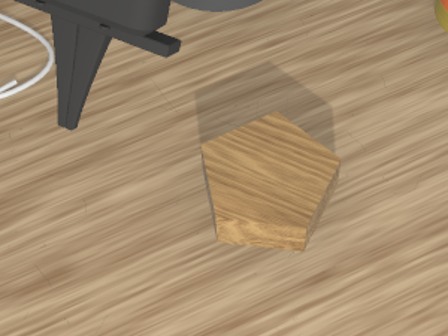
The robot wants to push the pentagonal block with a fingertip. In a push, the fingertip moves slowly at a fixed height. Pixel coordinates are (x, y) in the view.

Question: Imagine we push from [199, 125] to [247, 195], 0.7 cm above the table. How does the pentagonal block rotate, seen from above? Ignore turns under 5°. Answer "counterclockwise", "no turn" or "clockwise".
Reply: counterclockwise
